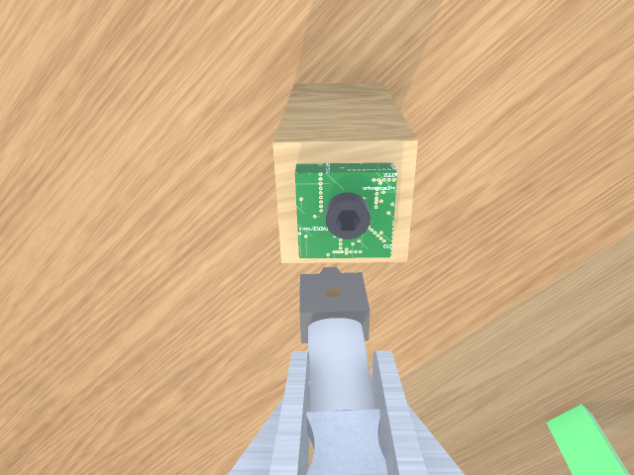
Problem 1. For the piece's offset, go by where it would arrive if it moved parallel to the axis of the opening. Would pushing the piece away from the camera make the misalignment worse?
Yes
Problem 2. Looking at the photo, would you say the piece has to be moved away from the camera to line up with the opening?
No
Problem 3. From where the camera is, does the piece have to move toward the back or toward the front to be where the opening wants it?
front
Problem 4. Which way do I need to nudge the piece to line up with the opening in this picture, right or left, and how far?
Right, 6.9 mm
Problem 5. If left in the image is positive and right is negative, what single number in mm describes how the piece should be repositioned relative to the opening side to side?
-6.9 mm
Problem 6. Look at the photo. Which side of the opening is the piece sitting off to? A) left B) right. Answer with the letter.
A
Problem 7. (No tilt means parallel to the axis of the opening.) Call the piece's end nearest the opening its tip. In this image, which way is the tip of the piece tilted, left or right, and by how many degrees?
Left, 2.8 degrees
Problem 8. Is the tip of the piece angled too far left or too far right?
Too far left
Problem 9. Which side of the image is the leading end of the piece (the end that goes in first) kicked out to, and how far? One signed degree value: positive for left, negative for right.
2.8°
